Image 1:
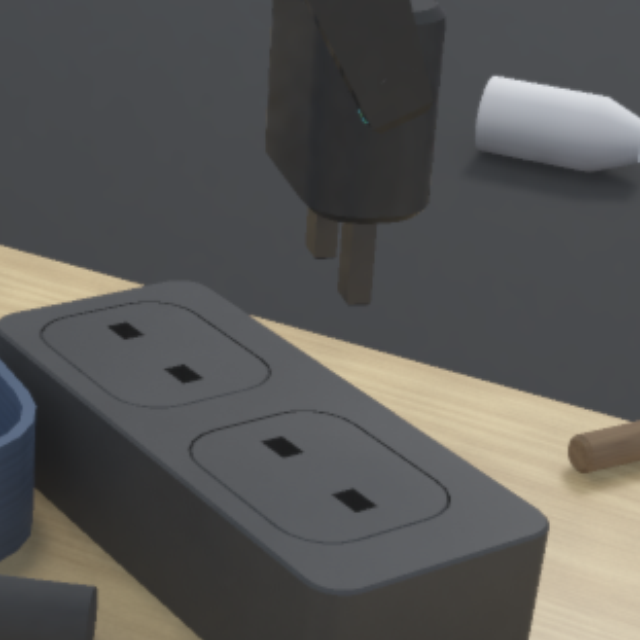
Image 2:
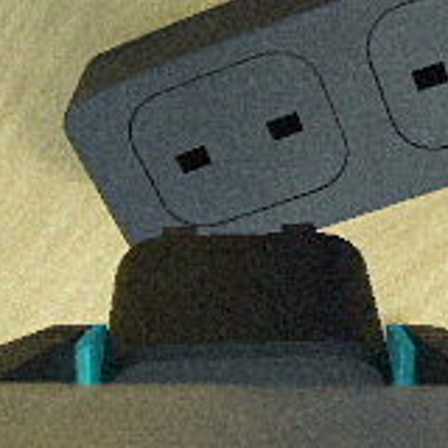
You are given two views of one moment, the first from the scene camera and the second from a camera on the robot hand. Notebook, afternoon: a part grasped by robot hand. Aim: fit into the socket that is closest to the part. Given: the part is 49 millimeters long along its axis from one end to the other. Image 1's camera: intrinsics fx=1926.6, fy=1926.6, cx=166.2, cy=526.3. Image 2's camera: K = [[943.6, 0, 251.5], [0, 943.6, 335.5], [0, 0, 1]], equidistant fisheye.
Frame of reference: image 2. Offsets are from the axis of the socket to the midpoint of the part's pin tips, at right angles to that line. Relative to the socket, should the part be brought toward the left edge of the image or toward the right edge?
It should be brought toward the left edge.
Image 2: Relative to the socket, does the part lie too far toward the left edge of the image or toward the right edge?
It lies too far toward the right edge.
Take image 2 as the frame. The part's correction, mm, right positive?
-1.0 mm
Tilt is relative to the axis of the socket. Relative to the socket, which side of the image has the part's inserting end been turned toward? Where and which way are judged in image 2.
Left
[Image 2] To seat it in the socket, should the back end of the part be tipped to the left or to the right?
left
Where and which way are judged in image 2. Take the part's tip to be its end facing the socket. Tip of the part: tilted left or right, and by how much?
Left by 3°
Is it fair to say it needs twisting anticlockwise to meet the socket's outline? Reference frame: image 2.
Yes
